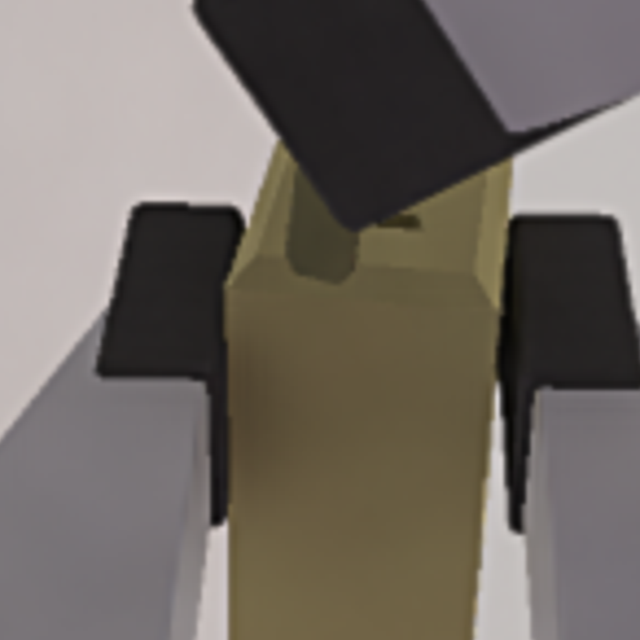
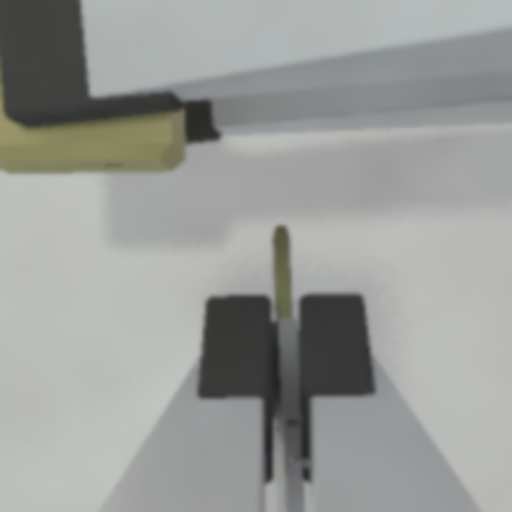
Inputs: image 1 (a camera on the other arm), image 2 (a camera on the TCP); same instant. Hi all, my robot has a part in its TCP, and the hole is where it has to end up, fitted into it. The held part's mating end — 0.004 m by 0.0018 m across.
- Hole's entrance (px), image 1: [391, 218]
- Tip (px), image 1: [320, 274]
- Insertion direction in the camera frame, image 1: [-0.04, 0.88, 0.47]
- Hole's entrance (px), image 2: [114, 165]
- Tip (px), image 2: [280, 226]
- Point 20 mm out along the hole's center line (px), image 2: [116, 327]
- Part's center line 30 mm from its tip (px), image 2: [289, 469]
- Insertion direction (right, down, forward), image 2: [-0.02, -1.00, 0.03]
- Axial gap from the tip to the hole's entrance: 7.8 mm
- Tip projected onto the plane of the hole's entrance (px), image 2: [279, 165]
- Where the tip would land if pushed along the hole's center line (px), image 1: [318, 389]

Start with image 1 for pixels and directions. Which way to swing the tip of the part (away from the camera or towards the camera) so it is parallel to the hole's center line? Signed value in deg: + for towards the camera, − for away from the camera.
2.0

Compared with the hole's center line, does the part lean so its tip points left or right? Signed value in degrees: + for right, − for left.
-5.5

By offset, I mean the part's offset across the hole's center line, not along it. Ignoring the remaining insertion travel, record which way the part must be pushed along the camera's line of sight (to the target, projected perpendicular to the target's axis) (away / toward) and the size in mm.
Away, 19.9 mm

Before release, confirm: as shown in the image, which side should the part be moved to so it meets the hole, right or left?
Right

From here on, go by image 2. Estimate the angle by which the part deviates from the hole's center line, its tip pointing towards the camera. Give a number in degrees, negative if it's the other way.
-5.7

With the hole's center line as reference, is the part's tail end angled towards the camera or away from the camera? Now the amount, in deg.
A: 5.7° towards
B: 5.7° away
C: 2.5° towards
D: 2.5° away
A
